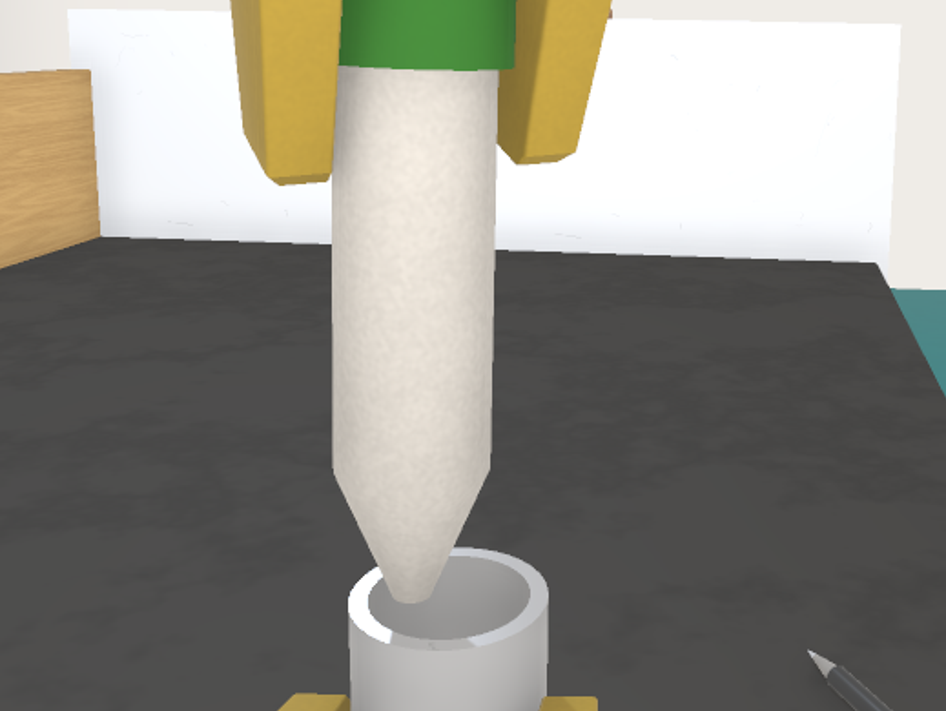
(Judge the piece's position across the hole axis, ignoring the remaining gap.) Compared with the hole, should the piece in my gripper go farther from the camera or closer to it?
It should go farther from the camera.

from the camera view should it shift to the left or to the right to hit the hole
to the right

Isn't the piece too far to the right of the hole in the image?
No

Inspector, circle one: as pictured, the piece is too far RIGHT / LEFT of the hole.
Left

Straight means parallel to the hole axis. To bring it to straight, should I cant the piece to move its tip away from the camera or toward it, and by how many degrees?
Tip away from the camera, 2.5°

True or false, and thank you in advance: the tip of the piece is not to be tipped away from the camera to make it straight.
False
